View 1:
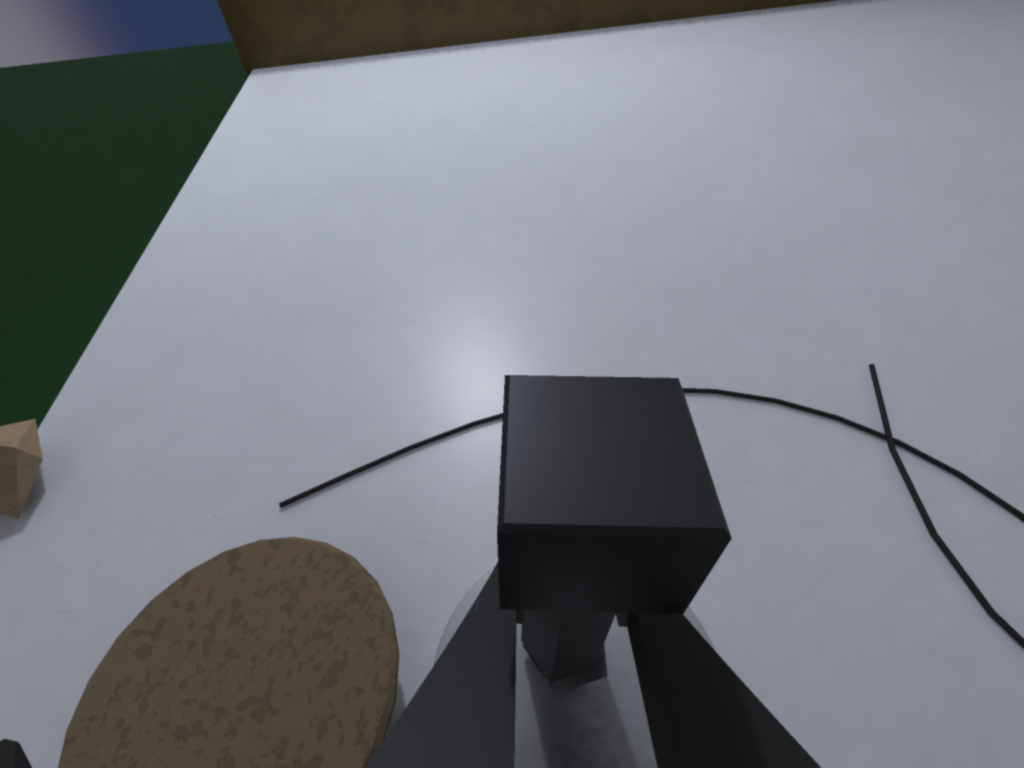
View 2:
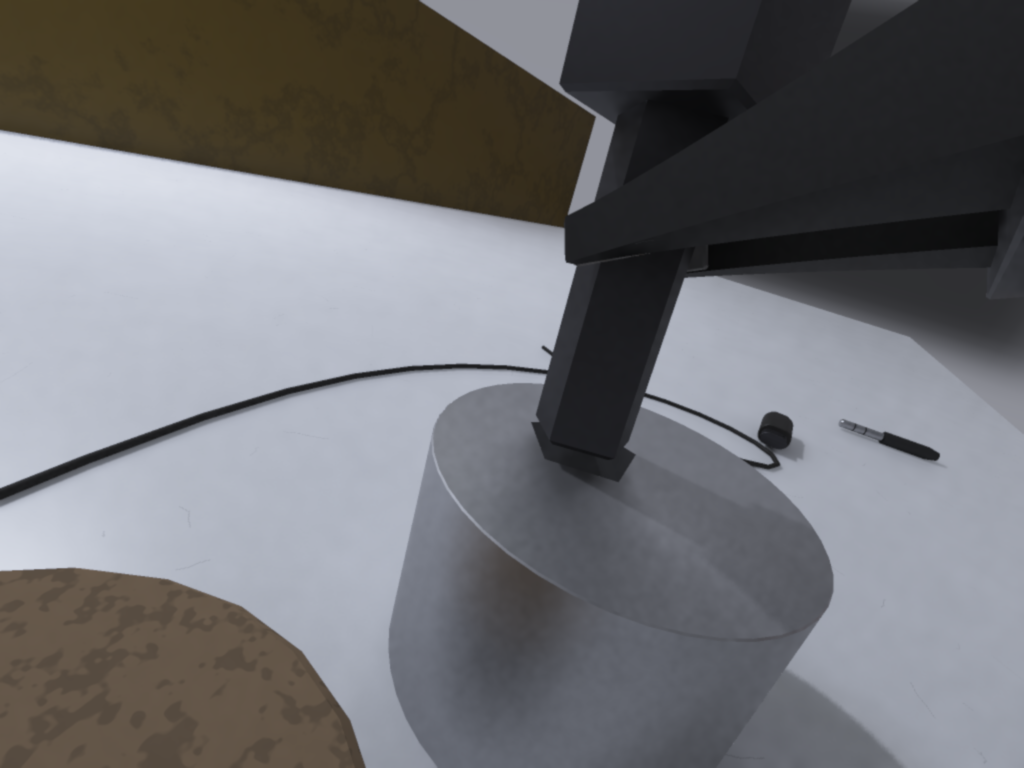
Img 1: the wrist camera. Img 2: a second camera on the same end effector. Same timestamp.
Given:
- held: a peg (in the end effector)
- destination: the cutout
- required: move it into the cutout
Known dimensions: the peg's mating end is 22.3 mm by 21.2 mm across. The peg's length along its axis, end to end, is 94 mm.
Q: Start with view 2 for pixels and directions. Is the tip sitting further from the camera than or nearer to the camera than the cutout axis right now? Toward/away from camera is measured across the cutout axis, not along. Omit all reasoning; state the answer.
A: Nearer

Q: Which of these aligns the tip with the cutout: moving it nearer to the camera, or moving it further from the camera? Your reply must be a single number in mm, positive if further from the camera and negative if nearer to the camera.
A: 2

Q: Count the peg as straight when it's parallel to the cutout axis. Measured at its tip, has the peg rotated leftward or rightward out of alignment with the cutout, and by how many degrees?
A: Rightward, 2°

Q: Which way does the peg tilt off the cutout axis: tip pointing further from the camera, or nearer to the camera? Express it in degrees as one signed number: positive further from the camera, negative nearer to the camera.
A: -5

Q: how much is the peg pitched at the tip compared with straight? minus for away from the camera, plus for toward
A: +5°

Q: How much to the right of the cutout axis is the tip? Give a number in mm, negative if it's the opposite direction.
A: -1

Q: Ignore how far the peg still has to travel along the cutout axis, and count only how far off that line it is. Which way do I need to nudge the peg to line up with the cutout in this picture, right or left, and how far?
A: Right, 1 mm
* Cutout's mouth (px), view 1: [567, 645]
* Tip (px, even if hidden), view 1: [560, 642]
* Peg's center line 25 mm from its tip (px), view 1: [566, 609]
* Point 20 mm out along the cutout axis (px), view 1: [569, 626]
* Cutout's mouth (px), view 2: [582, 446]
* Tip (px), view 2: [580, 438]
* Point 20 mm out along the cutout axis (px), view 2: [611, 367]
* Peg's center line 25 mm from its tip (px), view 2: [613, 331]
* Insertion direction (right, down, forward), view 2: [-0.25, 0.89, 0.38]
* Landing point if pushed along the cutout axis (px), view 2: [576, 448]
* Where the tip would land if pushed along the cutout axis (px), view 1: [559, 645]
